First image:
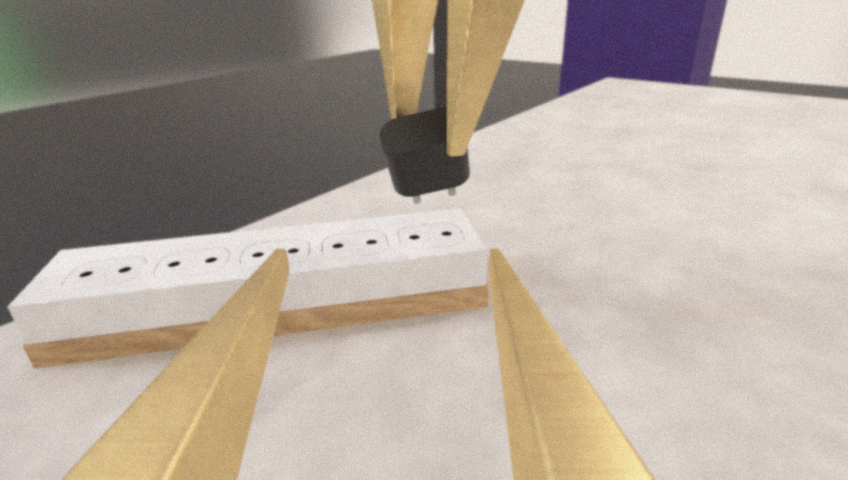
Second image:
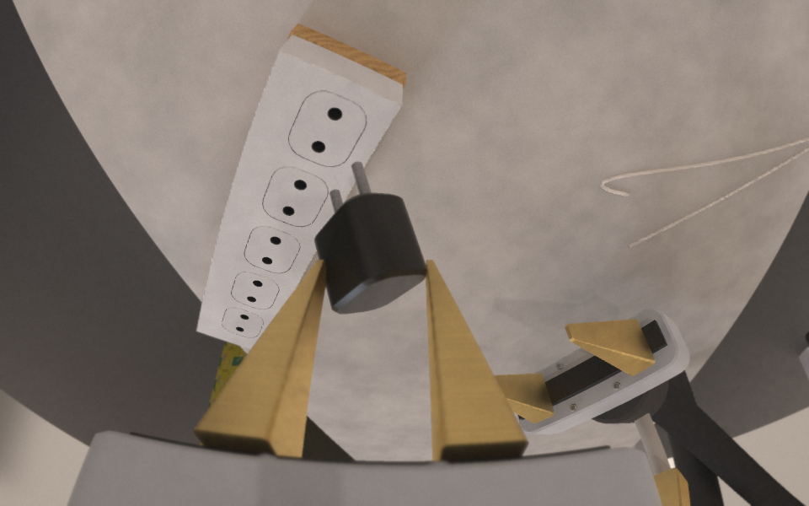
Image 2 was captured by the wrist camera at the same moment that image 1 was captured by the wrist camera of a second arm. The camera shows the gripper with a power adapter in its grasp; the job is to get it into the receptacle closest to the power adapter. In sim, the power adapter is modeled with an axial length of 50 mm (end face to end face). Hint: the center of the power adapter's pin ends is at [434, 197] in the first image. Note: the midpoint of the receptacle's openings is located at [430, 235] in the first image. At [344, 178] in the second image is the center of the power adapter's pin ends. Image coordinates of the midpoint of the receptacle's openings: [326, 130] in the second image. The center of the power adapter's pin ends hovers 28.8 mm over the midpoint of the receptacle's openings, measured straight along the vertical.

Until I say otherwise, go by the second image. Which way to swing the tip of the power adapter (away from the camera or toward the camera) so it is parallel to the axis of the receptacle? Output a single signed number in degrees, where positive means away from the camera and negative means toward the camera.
18
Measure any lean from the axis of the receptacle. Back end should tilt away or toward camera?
toward
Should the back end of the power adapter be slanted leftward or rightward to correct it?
It should be slanted leftward.
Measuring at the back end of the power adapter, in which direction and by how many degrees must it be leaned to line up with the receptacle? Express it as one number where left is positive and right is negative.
+24°
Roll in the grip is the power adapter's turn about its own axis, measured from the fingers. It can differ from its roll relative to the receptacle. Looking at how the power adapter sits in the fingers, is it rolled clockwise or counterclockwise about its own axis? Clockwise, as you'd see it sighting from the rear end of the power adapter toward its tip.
clockwise
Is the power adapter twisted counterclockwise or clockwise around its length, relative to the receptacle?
clockwise
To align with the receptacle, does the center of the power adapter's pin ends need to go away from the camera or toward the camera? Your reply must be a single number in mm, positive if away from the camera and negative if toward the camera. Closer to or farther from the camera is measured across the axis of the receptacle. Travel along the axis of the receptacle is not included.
-2.0
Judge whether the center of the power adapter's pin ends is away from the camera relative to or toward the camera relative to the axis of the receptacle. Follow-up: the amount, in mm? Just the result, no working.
away, 2.0 mm
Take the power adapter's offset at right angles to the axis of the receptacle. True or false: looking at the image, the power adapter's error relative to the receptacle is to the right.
True
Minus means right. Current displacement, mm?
-12.3 mm
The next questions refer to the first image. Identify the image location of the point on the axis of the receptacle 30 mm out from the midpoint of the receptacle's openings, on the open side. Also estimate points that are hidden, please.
[429, 186]
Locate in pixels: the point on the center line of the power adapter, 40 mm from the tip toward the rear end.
[424, 144]
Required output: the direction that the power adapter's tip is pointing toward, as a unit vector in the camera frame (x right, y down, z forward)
[0.13, 0.55, 0.83]
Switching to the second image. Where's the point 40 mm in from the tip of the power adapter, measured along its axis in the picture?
[372, 271]
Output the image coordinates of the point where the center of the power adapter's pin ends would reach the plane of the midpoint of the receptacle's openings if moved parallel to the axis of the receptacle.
[352, 140]
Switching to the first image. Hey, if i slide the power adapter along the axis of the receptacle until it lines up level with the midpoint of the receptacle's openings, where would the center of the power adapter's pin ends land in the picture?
[435, 245]
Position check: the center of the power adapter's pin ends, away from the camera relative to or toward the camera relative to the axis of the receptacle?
toward
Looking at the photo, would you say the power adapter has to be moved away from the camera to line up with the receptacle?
Yes
